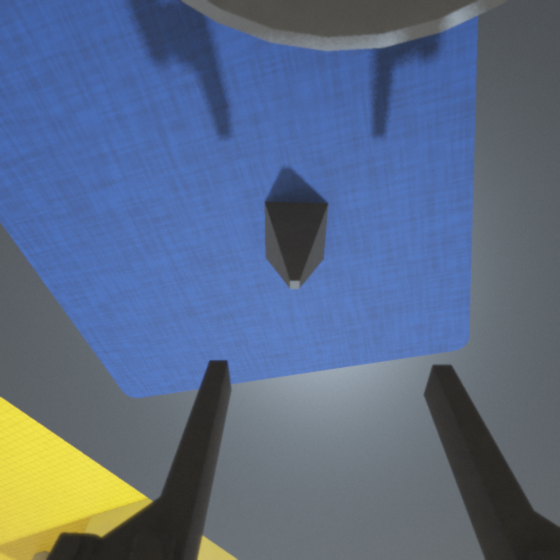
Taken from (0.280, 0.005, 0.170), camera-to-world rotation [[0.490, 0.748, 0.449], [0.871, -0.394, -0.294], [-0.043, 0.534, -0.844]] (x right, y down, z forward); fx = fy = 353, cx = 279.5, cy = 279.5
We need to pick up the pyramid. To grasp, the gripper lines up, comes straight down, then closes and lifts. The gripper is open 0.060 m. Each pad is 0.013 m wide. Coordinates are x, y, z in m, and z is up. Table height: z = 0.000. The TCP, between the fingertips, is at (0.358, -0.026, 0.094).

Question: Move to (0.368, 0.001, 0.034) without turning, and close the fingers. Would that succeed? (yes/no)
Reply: no

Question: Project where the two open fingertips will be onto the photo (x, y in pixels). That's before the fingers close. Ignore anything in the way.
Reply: (314, 268) and (452, 269)
